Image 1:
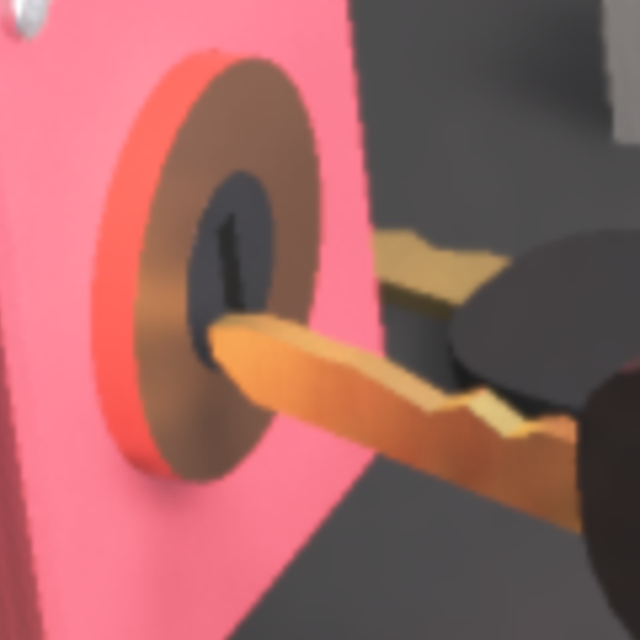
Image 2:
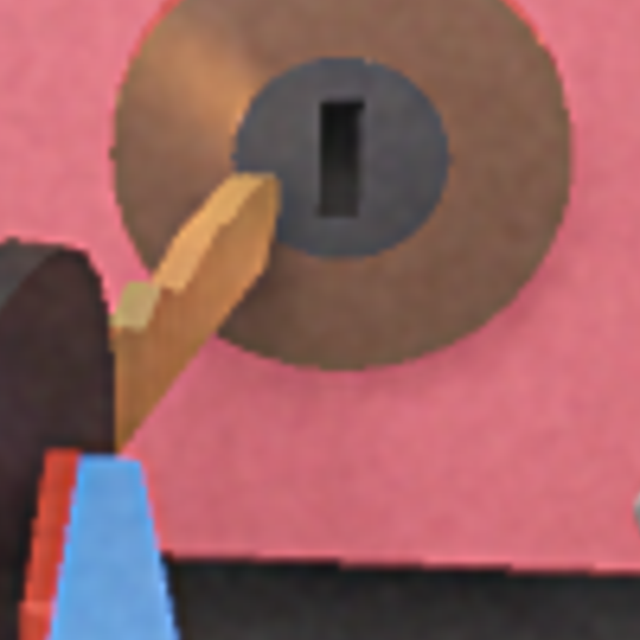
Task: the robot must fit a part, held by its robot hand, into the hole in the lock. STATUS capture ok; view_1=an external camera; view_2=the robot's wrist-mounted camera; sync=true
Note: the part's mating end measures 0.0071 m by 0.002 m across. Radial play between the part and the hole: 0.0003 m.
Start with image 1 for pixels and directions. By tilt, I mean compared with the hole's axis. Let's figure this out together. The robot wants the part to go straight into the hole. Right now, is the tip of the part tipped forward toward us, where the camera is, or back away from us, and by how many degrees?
Back away from us, 14 degrees.

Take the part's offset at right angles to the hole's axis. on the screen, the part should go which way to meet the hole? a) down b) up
b

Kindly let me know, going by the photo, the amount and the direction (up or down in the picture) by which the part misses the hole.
Down, 4.1 mm

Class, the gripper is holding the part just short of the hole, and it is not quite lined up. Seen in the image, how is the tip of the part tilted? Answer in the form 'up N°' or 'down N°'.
up 9°

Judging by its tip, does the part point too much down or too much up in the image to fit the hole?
up

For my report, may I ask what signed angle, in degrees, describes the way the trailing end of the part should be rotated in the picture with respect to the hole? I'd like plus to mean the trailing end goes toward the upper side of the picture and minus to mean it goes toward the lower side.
+9°

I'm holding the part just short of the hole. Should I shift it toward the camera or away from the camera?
I should shift it away from the camera.

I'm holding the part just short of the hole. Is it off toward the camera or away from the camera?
It's off toward the camera.
